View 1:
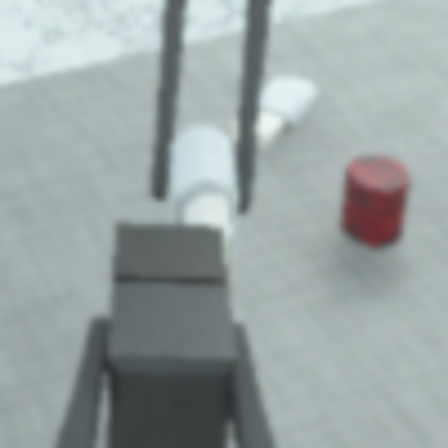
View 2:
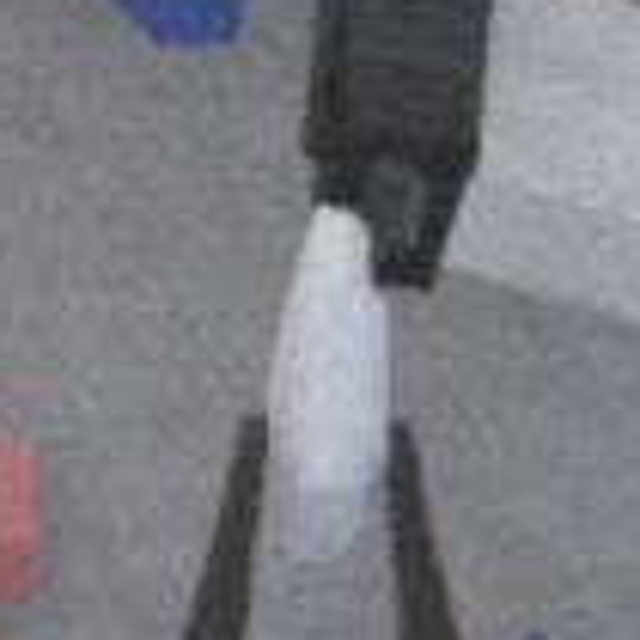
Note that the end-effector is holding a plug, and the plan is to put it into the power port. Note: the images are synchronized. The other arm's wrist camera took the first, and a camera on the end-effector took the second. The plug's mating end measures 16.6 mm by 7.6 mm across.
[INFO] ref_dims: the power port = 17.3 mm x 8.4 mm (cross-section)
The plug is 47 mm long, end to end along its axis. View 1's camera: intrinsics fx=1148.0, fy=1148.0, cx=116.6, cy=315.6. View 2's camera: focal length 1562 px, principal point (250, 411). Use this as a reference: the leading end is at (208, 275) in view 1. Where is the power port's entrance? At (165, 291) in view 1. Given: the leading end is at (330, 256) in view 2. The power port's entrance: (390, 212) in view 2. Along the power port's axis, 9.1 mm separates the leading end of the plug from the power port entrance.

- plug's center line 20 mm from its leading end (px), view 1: (204, 222)
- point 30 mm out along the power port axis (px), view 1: (164, 210)
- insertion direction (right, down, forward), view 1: [-0.03, 0.56, -0.83]
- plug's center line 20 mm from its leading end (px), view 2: (326, 360)
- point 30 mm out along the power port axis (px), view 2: (391, 364)
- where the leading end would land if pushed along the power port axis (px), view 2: (331, 213)
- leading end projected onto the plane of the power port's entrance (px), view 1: (210, 302)

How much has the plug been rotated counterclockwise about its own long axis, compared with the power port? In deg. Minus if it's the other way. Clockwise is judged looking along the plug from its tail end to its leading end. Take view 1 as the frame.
-2.5

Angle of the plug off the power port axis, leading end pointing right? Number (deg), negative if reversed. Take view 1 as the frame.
0.0
